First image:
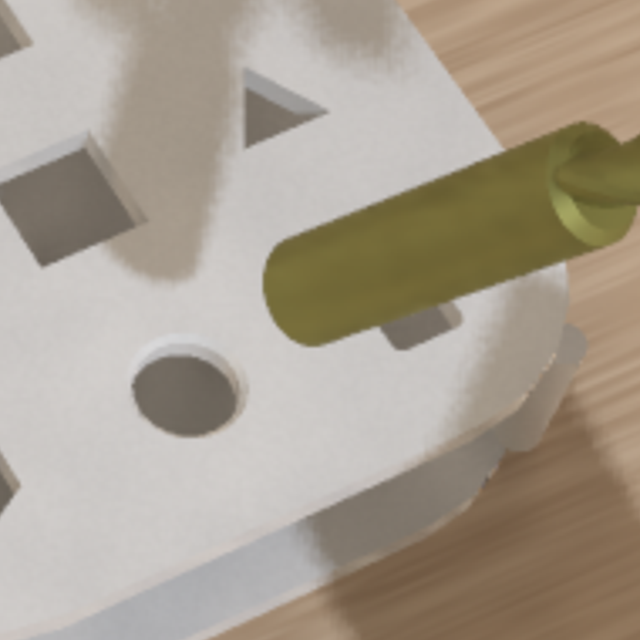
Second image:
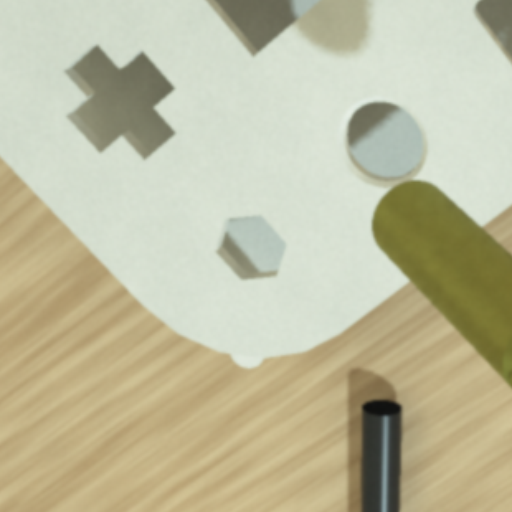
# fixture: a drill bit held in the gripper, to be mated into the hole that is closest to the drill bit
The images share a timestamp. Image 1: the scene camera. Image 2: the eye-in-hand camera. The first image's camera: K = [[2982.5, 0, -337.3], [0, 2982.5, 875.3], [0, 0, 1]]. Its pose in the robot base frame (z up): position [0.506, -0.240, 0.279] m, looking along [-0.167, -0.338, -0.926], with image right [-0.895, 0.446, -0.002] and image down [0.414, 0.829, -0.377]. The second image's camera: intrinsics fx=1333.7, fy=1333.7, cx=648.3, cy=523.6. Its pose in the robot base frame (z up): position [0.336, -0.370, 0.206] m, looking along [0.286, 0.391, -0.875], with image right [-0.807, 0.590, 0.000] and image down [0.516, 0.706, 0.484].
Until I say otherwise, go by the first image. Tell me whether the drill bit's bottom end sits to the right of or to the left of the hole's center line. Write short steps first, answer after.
Leading end at (298, 294), hole at (187, 385)
Gap along the axis ≈ 23.2 mm
Pushed straight in, it lands at (252, 425)
Its miss has a component of 74.6 px to the right
Scale that way ≈ 10.21 px/mm
Offset = 74.6 / 10.21 = 7.3 mm
Final answer: Right
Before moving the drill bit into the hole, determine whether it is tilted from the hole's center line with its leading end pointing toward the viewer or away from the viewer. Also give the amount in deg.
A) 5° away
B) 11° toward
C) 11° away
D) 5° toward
A
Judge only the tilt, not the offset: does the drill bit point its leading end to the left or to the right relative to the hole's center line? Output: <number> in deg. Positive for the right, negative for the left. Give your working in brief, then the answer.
Leading end at (298, 294)
30 mm back along its center line: (543, 202)
If it were straight, that would be at (370, 90)
The difference has a component of 201.6 px to the right
At about 12.34 px/mm, that's 201.6 / 12.34 = 16.3 mm
Its rear end leans asin(16.3 / 30) = 33° that way, so its leading end points to the left
Final answer: -33
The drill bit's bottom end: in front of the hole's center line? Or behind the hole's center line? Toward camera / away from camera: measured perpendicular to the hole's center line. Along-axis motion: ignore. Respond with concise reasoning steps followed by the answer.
The first image: leading end at (298, 294), hole at (187, 385)
The second image: leading end at (408, 217), hole at (382, 143)
Let g be the gap along the axis, d the offset away from the first image's camera, and s the offset to the right in the first image
s ≈ 7.3 mm
In the first image it looks 10.5 mm out along the axis: 0.54 g + 0.84 d - 0.02 s = 10.5
In the second image it looks 5.1 mm out along the axis: 0.29 g - 0.82 d - 0.49 s = 5.1
Solving: g = 23.3 mm, d = -2.3 mm
Final answer: In front
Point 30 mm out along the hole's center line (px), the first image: (241, 208)
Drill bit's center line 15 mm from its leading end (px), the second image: (461, 269)
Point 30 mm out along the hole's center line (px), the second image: (337, 203)
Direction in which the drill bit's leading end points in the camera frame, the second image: [-0.52, -0.55, 0.65]
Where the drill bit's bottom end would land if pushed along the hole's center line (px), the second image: (435, 169)
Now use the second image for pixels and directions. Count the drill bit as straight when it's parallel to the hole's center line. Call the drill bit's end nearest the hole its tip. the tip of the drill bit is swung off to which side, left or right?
left
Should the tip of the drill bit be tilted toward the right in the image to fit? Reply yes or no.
yes
